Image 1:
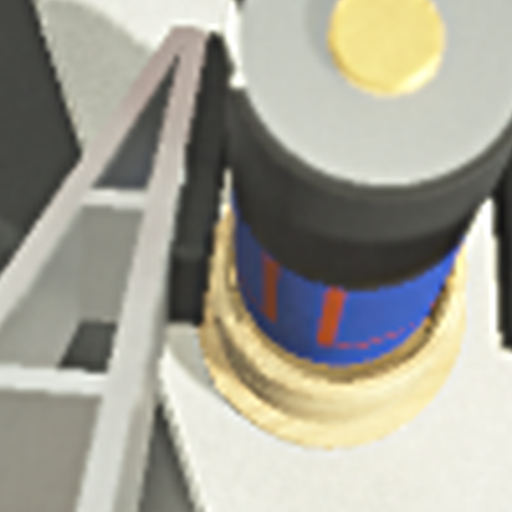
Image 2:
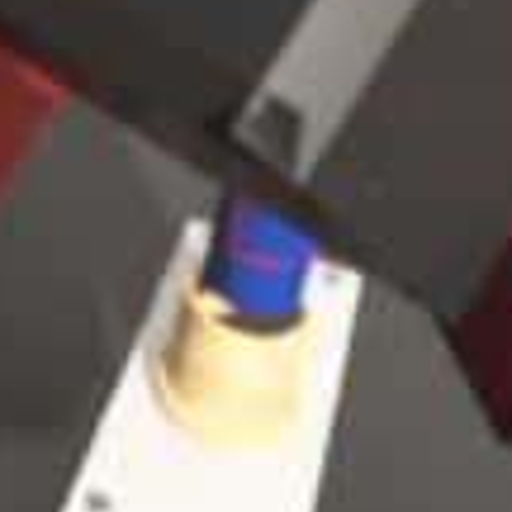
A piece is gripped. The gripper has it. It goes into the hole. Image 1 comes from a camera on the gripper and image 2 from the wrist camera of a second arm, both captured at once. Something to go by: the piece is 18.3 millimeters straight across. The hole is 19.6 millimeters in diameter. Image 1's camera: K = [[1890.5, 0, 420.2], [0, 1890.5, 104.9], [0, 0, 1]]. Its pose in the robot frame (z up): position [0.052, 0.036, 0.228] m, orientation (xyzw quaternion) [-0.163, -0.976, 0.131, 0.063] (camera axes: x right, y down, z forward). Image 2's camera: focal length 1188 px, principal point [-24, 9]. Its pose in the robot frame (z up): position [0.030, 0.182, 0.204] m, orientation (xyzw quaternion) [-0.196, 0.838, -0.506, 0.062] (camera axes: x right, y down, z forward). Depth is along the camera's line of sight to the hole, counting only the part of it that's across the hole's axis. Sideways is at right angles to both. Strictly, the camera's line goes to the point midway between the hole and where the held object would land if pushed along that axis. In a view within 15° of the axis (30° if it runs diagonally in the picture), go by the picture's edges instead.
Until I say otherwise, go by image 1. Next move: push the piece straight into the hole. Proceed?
Yes. It's lined up and straight, so push it straight in.
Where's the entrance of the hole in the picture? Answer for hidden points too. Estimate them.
[339, 267]
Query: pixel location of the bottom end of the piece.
[338, 263]
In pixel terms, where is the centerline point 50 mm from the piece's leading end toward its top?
[369, 113]
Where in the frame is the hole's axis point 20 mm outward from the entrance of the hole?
[349, 219]
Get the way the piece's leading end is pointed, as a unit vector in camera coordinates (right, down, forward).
[-0.08, 0.27, 0.96]
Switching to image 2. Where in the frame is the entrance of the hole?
[249, 296]
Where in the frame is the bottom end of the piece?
[251, 281]
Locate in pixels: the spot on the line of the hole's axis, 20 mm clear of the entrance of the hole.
[273, 208]
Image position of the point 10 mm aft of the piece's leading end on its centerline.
[263, 238]
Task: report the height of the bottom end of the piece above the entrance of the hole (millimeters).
3.4 mm
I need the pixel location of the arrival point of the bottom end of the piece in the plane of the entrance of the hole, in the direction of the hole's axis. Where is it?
[247, 295]
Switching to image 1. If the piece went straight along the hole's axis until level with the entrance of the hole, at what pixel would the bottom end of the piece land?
[336, 270]
